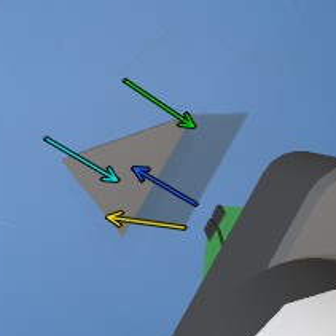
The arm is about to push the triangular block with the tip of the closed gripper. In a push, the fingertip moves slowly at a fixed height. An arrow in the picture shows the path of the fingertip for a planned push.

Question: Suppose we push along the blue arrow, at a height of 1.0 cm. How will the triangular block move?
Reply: It slides along with almost no turn.
